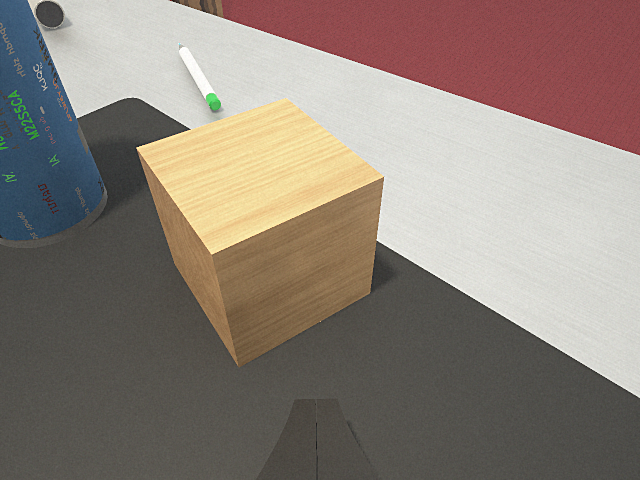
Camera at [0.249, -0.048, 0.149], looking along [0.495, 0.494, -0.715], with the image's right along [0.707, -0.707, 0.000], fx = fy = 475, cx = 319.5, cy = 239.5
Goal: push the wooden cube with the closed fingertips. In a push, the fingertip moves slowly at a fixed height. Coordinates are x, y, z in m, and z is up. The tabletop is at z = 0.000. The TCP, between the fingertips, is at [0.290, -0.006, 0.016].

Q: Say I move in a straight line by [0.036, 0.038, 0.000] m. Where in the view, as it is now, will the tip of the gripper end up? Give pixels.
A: [312, 277]

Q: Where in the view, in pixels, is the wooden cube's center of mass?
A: [263, 226]

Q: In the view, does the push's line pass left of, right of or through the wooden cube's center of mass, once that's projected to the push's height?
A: Right of it

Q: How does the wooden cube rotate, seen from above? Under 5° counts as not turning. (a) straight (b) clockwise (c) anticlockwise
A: c
